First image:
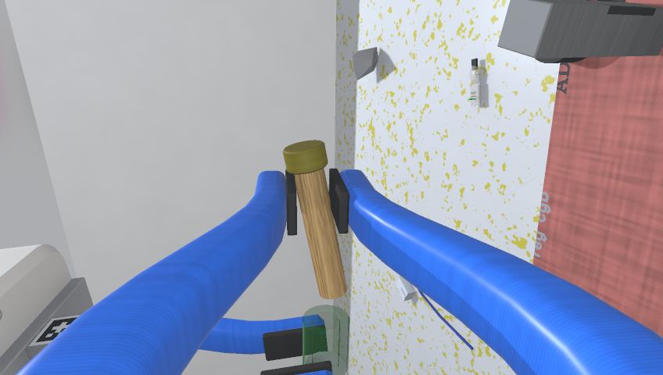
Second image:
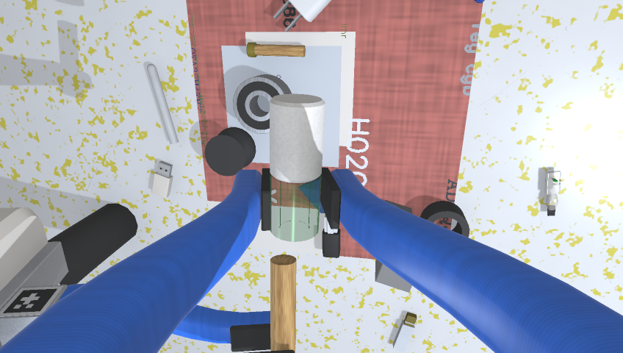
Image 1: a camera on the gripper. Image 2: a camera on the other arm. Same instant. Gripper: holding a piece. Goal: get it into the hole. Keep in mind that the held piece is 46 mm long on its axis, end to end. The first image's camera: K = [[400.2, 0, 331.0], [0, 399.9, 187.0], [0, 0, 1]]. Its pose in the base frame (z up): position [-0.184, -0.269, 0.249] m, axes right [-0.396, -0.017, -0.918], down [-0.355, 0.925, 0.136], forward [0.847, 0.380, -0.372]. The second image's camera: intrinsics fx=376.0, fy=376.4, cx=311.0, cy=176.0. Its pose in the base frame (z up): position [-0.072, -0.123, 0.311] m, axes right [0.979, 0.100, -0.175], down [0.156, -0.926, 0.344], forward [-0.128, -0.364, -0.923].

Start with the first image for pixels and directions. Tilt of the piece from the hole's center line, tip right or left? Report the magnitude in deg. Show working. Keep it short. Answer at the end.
Tip at (333, 290)
30 mm back along its center line: (314, 200)
If it were straight, that would be at (335, 197)
The difference has a component of 20.8 px left
At about 3.59 px/mm, that's 20.8 / 3.59 = 5.8 mm
Its rear end leans asin(5.8 / 30) = 11° that way, so its tip points right
=> right, 11°
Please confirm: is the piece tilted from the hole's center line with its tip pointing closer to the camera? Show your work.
Tip at (333, 290)
30 mm back along its center line: (314, 200)
If it were straight, that would be at (335, 197)
The difference has a component of 1.0 px closer to the camera
At about 1.25 px/mm, that's 1.0 / 1.25 = 0.8 mm
Its rear end leans asin(0.8 / 30) = 2° that way, so its tip points farther from the camera
=> no
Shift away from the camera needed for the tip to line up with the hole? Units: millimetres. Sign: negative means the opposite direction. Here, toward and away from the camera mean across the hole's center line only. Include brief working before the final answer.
The first image: tip at (333, 290), hole at (326, 318)
The second image: tip at (283, 259), hole at (294, 228)
Let g be the gap along the axis, d the offset away from the first image's camera, and s the offset to the right in the first image
s ≈ 2.0 mm
In the first image it looks 8.2 mm out along the axis: 0.8 g + 0.6 d - 0.01 s = 8.2
In the second image it looks -3.4 mm across the axis (right is positive): 0.98 d - 0.21 s = -3.4
Solving: g = 12.6 mm, d = -3.0 mm
=> +3.0
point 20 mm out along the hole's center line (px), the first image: (327, 263)
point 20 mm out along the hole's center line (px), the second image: (293, 280)
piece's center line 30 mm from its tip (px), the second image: (283, 341)
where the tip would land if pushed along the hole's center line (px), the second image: (283, 226)
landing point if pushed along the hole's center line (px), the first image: (332, 325)
